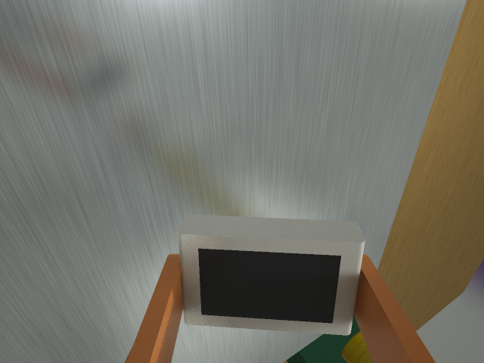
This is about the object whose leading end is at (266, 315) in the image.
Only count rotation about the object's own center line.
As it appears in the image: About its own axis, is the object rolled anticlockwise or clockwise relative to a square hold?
clockwise

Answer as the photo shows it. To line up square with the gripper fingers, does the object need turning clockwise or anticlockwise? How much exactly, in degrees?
5 deg anticlockwise

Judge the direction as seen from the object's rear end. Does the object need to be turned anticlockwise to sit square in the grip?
yes
